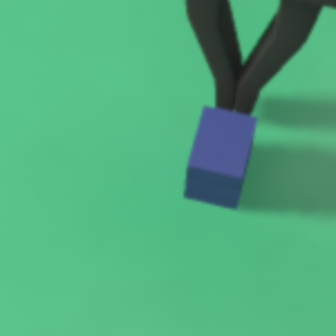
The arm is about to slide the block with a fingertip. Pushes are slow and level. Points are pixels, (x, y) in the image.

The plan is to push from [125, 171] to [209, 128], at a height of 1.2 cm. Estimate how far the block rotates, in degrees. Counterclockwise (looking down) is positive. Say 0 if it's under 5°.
-29
